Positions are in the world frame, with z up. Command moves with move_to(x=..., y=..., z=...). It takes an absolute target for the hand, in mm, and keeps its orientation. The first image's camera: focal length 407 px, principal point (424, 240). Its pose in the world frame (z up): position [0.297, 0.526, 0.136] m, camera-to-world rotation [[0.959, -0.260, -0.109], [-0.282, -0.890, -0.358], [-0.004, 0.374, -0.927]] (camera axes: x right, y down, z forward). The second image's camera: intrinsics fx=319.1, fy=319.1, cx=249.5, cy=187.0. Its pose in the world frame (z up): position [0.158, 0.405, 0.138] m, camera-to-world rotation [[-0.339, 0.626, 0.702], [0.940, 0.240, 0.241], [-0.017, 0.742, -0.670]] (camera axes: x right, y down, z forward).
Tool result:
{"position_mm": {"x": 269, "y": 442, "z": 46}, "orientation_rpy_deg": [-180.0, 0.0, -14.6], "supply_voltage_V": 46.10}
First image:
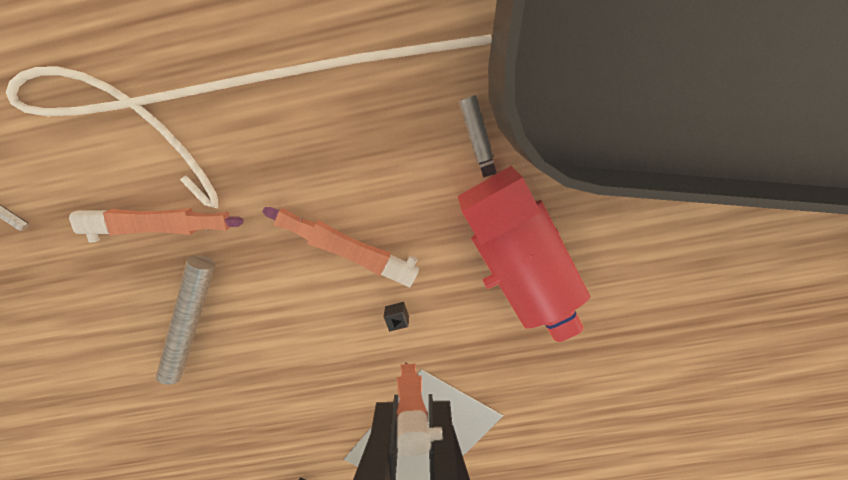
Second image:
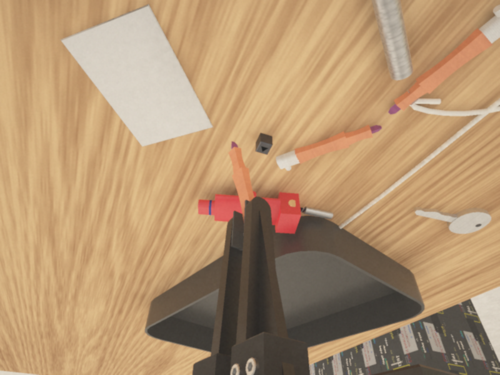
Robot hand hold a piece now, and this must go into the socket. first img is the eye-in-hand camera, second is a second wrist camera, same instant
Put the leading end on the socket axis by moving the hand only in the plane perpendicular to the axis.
move_to(x=270, y=460, z=46)
